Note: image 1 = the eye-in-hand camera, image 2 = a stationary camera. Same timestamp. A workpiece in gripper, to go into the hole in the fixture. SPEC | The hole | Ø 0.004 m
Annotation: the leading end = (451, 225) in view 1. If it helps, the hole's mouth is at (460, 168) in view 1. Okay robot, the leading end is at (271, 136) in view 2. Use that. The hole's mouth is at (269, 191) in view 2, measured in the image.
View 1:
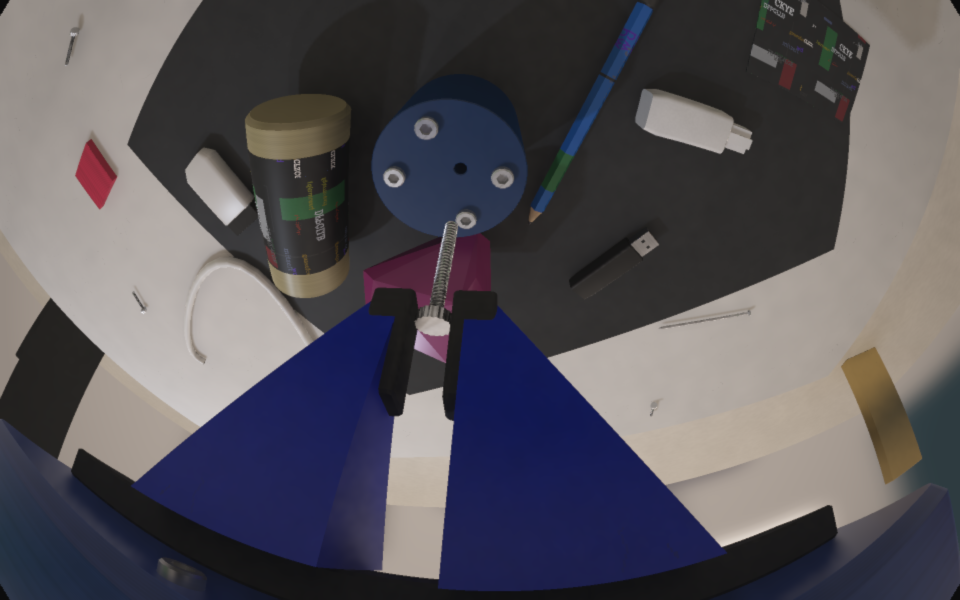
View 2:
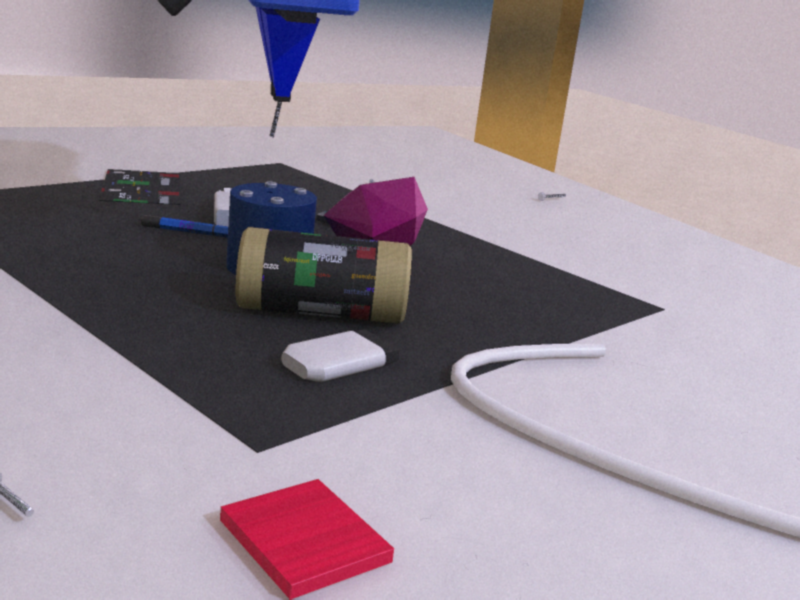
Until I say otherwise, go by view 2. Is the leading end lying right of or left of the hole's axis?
left
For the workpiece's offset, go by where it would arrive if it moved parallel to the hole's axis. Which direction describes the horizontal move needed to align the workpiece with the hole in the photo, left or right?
Right
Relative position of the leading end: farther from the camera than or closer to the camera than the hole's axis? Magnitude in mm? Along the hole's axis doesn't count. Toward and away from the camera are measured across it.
0.4 mm farther
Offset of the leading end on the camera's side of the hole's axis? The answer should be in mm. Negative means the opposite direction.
-0.4
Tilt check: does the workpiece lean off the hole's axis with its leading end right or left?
left
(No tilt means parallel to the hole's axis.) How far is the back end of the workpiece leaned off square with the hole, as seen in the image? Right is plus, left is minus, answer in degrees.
9°
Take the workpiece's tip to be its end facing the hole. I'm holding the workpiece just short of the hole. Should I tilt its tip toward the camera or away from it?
Toward the camera.
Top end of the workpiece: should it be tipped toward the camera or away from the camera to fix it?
away
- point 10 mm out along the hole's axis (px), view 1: (457, 183)
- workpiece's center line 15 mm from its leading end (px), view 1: (442, 276)
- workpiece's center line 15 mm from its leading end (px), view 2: (277, 110)
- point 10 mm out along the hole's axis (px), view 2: (270, 174)
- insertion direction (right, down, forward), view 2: [-0.11, 0.93, 0.35]
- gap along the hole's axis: 31.9 mm
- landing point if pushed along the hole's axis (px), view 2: (268, 191)
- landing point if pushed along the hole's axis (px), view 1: (462, 167)
